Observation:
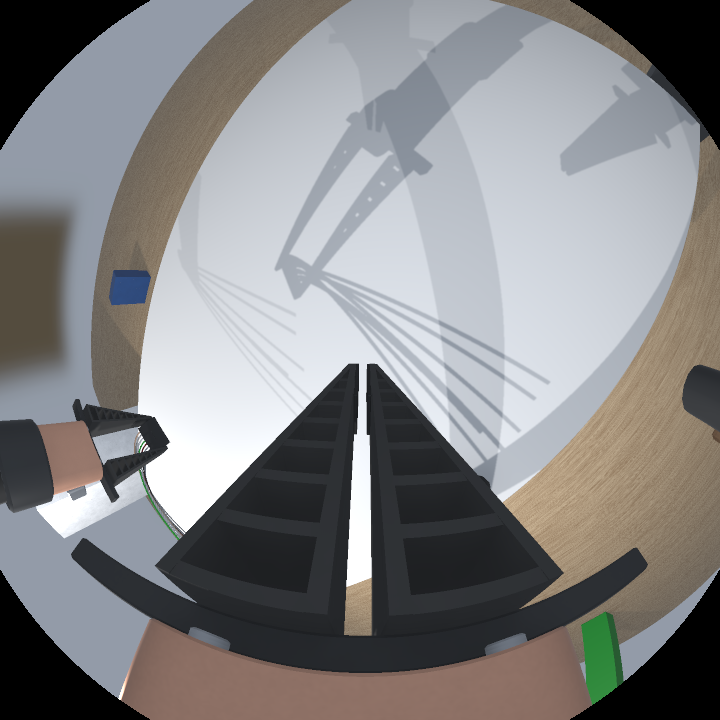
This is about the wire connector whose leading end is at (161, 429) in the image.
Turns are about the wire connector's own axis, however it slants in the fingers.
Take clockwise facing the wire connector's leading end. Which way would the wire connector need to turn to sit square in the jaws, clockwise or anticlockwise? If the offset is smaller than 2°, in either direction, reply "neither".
clockwise
